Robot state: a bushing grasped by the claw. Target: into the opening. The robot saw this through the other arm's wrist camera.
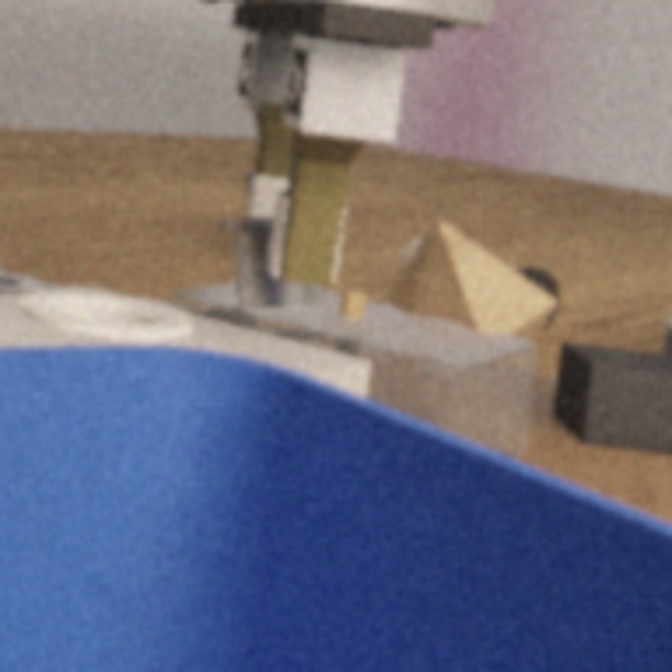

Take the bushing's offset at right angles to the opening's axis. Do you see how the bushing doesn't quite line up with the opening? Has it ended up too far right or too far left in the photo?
It's ended up too far right.

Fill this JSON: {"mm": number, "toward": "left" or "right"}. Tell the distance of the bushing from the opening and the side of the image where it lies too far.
{"mm": 33.5, "toward": "right"}

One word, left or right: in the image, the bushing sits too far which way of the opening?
right

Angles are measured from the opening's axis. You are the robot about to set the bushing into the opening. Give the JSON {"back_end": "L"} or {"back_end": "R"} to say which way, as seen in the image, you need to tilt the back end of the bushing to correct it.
{"back_end": "R"}

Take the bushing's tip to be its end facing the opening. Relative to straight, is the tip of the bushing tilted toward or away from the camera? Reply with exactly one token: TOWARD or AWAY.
TOWARD
